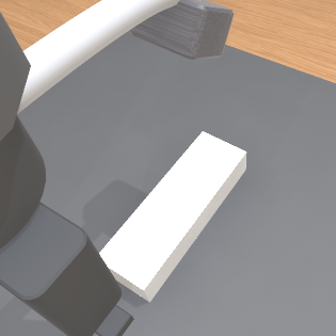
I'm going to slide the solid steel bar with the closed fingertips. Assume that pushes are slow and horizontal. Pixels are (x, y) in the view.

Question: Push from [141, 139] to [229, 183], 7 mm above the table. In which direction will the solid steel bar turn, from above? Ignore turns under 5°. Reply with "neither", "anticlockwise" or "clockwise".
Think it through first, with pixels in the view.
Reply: In the view, it goes mostly right.
The center of mass is at [178, 209].
The push's line passes above the center of mass.
Pushing right, above the center of mass, turns it clockwise.
Answer: clockwise
